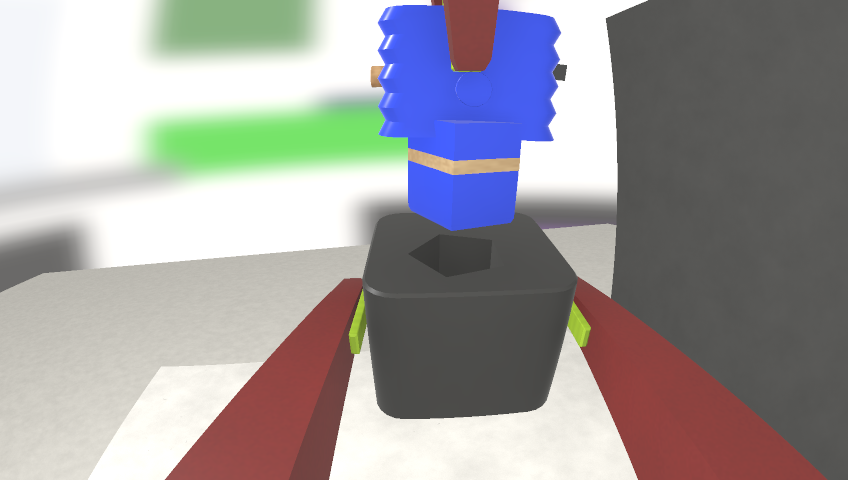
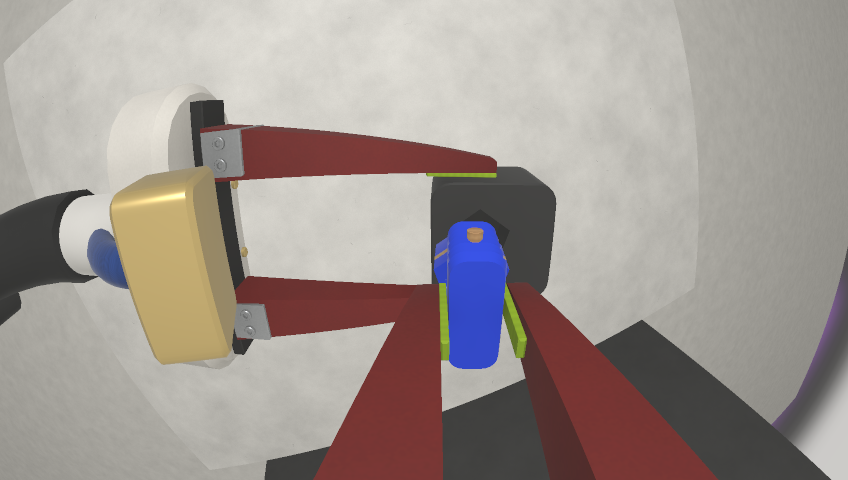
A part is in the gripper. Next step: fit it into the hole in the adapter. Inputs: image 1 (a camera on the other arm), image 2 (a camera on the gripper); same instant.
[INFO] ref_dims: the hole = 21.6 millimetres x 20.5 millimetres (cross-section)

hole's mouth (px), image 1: (458, 252)
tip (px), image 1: (462, 210)
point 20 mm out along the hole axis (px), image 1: (460, 165)
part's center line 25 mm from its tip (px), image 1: (468, 83)
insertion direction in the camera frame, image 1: [0.01, 0.91, 0.41]
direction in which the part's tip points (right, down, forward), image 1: [-0.01, 0.90, 0.44]
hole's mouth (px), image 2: (479, 240)
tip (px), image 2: (468, 253)
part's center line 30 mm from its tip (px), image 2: (473, 301)
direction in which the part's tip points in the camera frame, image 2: [0.07, -0.37, 0.93]
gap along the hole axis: 11.8 mm
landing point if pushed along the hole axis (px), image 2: (465, 240)
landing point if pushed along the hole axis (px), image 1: (460, 262)
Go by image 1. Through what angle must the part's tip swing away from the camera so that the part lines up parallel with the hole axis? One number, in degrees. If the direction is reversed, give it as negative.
-1
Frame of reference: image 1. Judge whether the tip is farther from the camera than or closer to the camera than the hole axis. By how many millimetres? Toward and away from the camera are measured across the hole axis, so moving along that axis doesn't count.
closer, 4.7 mm
